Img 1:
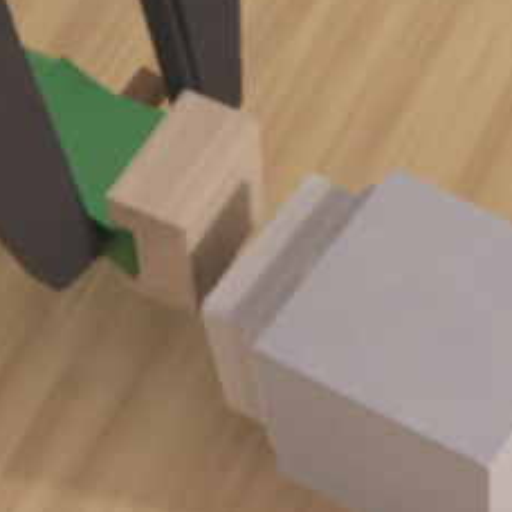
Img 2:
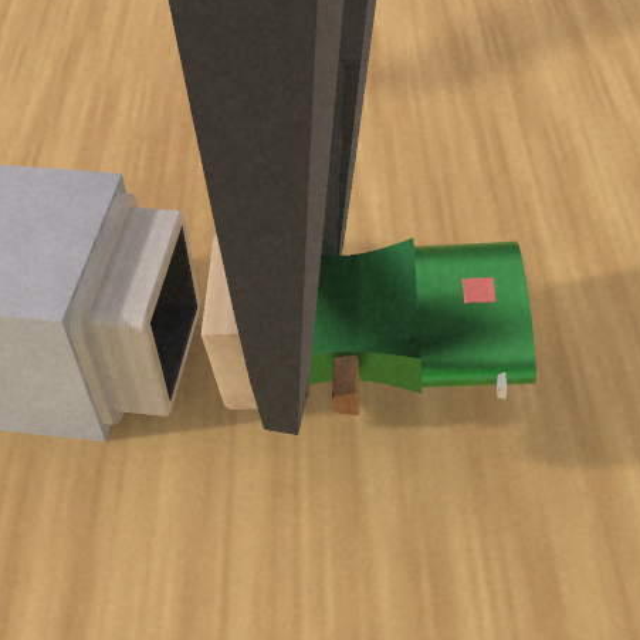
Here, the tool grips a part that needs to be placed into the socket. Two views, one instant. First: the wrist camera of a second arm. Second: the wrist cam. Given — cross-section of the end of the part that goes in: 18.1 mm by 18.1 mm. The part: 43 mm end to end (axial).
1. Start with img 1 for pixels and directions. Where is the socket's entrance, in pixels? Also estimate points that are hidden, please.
[267, 290]

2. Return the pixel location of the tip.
[227, 220]

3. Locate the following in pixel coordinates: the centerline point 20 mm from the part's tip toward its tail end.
[79, 158]

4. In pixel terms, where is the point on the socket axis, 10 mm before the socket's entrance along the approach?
[198, 256]

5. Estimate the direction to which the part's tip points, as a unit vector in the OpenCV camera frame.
[0.92, 0.39, -0.09]

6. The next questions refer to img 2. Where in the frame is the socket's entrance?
[176, 314]

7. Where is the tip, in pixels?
[219, 321]

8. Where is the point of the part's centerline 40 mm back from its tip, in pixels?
[504, 309]

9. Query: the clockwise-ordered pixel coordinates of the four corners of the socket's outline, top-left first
[182, 227], [197, 307], [170, 399], [151, 322]

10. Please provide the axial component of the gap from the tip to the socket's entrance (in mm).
8 mm

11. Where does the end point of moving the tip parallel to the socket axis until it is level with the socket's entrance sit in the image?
[165, 316]

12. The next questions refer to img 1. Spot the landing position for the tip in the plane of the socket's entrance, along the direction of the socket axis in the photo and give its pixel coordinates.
[282, 247]

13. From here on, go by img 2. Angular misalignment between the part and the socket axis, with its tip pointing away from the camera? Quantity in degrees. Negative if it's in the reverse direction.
-0.5

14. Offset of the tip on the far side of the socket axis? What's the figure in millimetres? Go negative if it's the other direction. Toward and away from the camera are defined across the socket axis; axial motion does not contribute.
-6

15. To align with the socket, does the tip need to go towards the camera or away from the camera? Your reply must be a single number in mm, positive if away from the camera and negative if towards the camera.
6

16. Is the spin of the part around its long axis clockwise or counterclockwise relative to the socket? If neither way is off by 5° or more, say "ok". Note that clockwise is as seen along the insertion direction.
ok

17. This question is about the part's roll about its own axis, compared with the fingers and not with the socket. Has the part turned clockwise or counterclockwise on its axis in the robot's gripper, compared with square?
counterclockwise

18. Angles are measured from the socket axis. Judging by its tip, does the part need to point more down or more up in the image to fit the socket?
up
